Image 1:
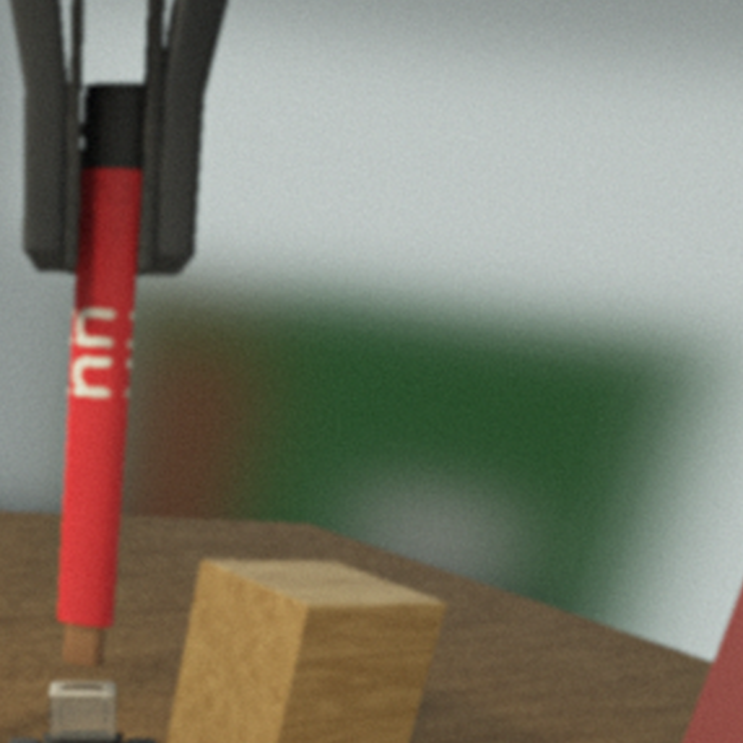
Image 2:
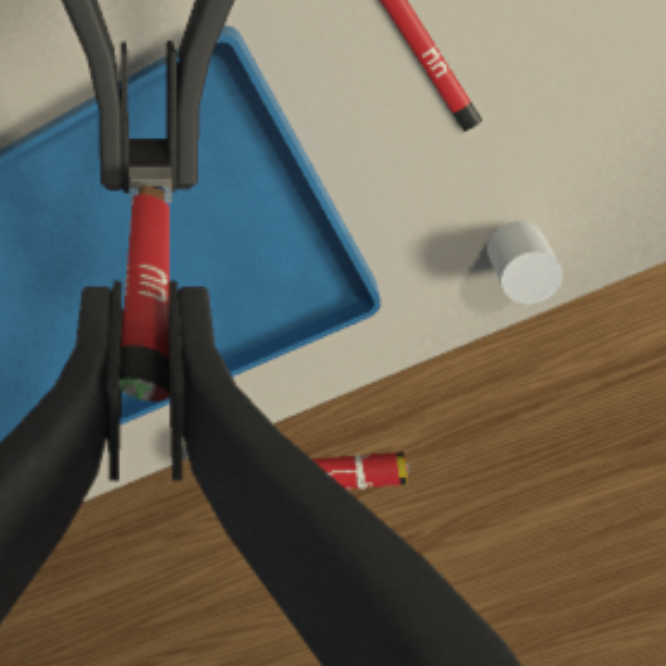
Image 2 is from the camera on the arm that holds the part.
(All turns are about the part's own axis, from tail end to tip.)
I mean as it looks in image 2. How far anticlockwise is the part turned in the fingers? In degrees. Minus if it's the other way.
-20
